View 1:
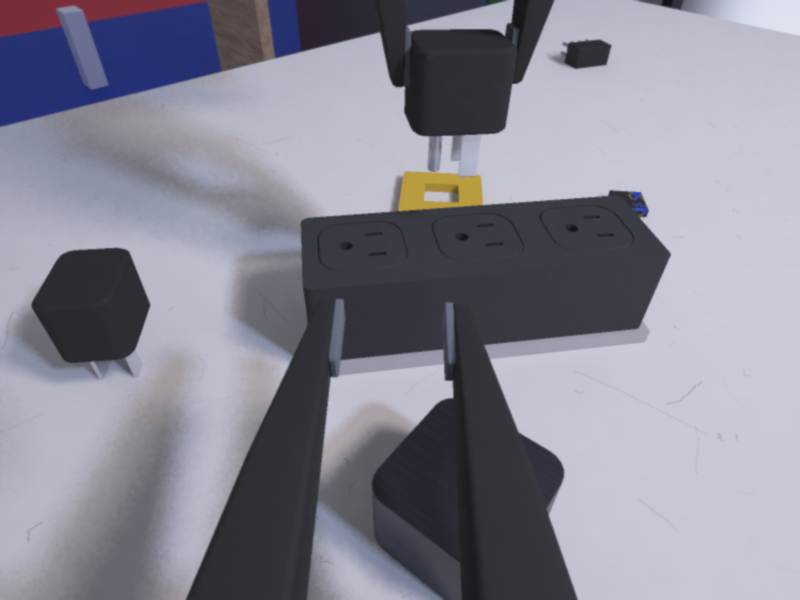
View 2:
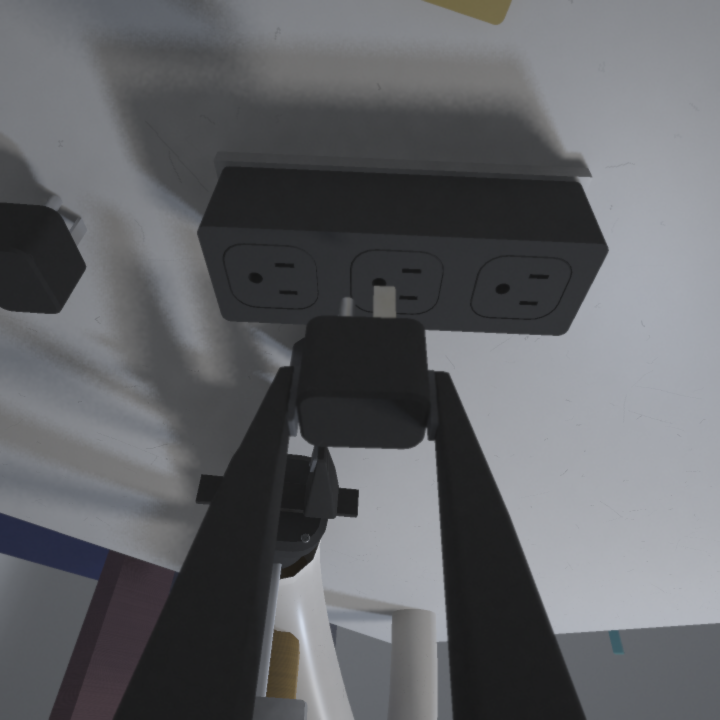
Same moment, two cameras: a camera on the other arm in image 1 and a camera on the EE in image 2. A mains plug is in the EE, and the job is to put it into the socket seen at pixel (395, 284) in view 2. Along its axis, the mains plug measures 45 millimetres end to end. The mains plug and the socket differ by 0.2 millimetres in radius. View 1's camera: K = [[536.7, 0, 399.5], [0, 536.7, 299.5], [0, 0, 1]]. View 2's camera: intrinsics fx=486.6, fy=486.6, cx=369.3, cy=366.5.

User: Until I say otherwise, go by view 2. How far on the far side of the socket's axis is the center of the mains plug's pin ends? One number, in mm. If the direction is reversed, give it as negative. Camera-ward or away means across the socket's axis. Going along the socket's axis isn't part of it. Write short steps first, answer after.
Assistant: View 2: tip at (366, 302), socket at (395, 284)
View 1: tip at (449, 168), socket at (476, 235)
Let g be the gap along the axis, d the offset away from view 2's camera, and s the offset to the right in view 2
s ≈ -9.4 mm
In view 2 it looks 5.5 mm out along the axis: 0.67 g + 0.74 d + 0.03 s = 5.5
In view 1 it looks 23.1 mm out along the axis: 0.83 g - 0.53 d + 0.2 s = 23.1
Solving: g = 22.2 mm, d = -12.3 mm
=> -12.3

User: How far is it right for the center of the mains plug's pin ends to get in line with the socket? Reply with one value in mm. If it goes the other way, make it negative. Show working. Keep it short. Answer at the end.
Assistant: Tip at (366, 302), socket at (395, 284)
Gap along the axis ≈ 22.3 mm
Pushed straight in, it lands at (369, 255)
Its miss has a component of 27.1 px left
Scale that way ≈ 2.89 px/mm
Offset = 27.1 / 2.89 = 9.4 mm
=> 9.4

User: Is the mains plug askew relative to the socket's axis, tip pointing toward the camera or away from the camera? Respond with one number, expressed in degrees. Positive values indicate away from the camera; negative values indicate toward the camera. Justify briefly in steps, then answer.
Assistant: If it were straight, the mains plug would be seen about 44° from end-on
It's seen about 43° from end-on
Its tail end leans 44 - 43 = 1° toward the camera, so its tip points away from the camera
=> 1

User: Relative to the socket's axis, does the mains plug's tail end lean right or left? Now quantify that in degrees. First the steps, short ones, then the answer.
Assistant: Tip at (366, 302)
30 mm back along its center line: (364, 379)
If it were straight, that would be at (362, 380)
The difference has a component of 1.8 px right
At about 3.72 px/mm, that's 1.8 / 3.72 = 0.5 mm
Its tail end leans asin(0.5 / 30) = 1° that way, so its tip points left
=> right, 1 degree
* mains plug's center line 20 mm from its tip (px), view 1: (454, 115)
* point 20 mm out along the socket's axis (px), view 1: (482, 189)
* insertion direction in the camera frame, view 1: [-0.01, 0.75, 0.67]
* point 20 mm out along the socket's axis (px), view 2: (395, 325)
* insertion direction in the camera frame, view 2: [0.03, -0.78, 0.62]
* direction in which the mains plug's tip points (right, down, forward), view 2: [0.02, -0.77, 0.64]
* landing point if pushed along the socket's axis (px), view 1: (445, 220)

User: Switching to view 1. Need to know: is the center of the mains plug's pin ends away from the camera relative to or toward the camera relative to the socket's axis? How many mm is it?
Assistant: away, 8.7 mm
